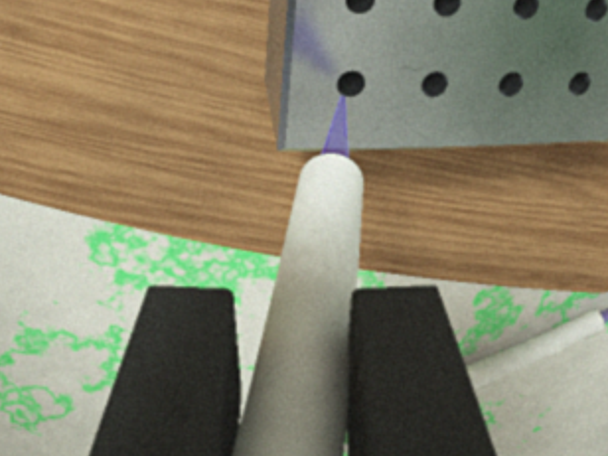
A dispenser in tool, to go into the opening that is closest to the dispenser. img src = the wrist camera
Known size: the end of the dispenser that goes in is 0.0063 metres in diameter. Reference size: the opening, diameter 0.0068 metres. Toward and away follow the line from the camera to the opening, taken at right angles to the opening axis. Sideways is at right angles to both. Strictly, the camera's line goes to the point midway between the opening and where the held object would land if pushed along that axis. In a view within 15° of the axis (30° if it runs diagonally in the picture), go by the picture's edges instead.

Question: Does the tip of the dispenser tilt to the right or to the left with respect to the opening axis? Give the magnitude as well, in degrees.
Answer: 11° right
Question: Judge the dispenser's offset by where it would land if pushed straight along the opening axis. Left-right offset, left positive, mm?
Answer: 3.0 mm
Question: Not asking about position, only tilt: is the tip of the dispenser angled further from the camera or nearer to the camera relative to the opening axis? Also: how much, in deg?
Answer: 9° further
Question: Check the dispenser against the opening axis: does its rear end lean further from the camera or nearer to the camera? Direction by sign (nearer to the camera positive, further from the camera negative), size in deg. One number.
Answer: 9
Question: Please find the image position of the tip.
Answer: (342, 98)
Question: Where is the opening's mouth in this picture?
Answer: (351, 83)
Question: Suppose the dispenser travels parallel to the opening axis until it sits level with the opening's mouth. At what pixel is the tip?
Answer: (337, 85)
